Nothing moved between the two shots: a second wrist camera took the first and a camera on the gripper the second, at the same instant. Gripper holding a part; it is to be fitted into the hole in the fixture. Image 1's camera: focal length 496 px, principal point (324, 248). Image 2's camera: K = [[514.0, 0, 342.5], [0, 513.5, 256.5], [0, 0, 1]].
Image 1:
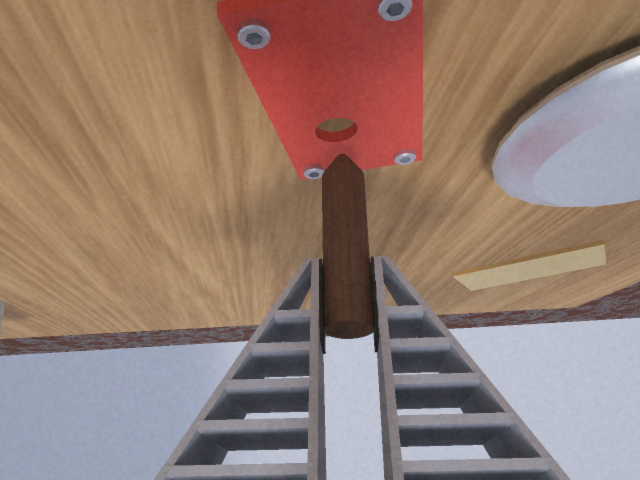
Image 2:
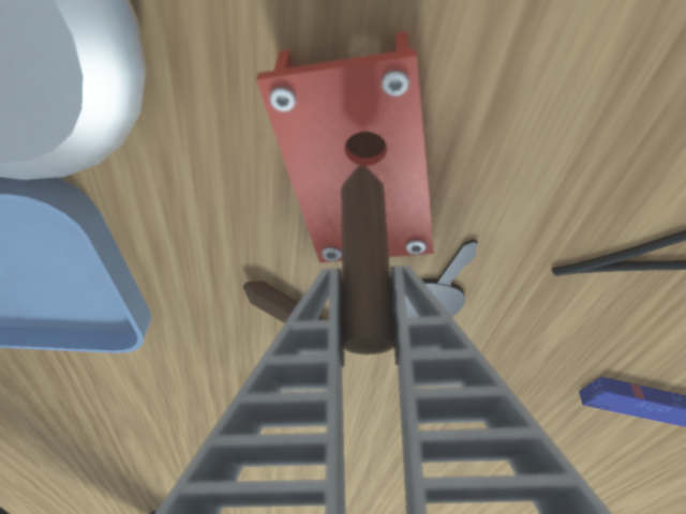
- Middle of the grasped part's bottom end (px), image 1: (342, 157)
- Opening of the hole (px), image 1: (336, 130)
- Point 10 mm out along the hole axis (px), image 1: (339, 162)
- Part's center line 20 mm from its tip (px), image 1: (344, 220)
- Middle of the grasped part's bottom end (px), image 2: (361, 169)
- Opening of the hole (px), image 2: (365, 149)
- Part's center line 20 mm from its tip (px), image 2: (364, 233)
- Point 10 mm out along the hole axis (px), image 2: (364, 173)
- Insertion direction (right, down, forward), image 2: [0.06, -0.76, 0.65]
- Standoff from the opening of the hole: 8.6 mm
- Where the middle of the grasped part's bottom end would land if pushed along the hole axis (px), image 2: (362, 149)
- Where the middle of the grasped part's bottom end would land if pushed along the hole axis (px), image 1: (339, 130)
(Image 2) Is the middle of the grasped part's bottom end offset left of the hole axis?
Yes
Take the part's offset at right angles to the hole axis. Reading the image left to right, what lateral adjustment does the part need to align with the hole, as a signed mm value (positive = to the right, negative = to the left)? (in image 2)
+0.8 mm
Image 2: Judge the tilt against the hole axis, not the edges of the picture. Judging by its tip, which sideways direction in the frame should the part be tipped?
Right
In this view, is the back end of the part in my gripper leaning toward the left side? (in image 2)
No
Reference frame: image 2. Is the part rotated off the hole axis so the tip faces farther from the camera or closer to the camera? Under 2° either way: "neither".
Closer
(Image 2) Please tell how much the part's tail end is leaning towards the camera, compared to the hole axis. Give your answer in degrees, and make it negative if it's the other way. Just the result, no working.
-10
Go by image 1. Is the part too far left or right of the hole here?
right
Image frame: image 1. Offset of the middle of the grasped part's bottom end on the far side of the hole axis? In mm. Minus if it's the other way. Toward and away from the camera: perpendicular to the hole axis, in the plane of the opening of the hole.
0.1
